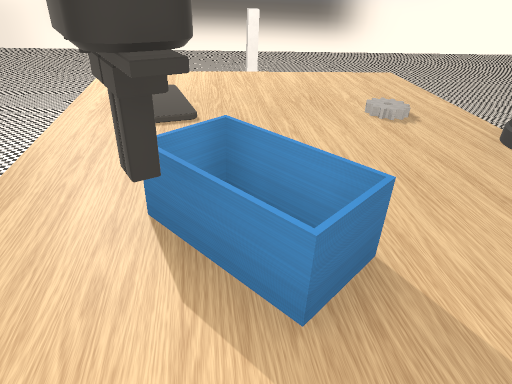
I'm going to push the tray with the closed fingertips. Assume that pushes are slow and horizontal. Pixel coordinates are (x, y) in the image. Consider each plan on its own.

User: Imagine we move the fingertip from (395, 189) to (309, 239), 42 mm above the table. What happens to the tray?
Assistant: It slides, and turns clockwise by about 40° (seen from above).

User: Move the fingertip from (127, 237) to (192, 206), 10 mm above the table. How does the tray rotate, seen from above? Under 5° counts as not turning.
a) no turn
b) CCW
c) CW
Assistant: c

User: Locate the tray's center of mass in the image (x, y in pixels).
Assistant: (255, 206)

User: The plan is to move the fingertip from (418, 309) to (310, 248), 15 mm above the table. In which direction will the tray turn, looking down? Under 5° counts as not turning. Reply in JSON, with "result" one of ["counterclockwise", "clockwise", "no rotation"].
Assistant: {"result": "no rotation"}
